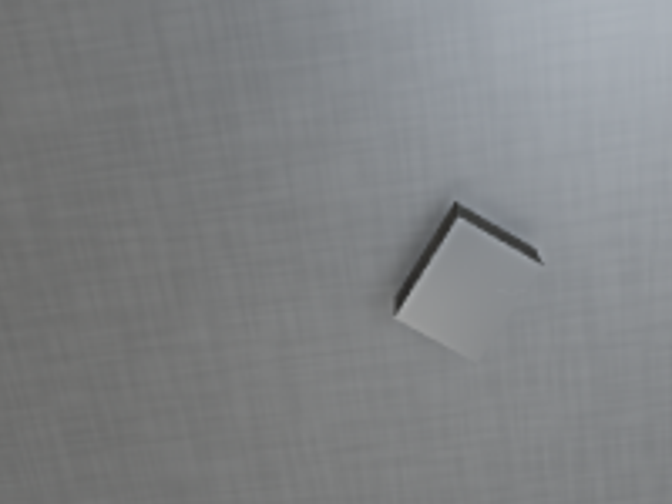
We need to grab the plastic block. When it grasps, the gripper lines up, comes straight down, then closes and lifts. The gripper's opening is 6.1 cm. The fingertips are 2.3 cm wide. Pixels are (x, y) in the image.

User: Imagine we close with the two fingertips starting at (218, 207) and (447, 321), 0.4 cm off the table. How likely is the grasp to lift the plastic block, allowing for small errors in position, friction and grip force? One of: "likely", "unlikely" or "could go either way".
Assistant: unlikely
